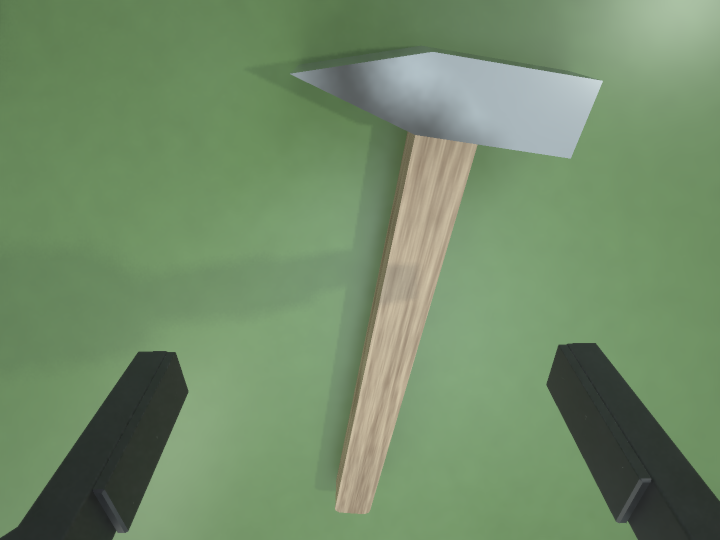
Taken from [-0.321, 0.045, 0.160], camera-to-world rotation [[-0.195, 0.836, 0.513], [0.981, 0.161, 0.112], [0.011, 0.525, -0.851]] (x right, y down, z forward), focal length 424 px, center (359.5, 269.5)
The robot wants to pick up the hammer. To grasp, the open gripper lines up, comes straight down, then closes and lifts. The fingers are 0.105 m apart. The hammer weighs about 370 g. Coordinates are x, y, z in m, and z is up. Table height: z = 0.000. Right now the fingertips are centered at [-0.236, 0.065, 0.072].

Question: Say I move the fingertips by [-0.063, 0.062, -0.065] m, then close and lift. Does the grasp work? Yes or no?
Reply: No

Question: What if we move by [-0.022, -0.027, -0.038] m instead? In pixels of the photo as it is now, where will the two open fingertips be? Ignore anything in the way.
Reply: [137, 228] and [457, 222]
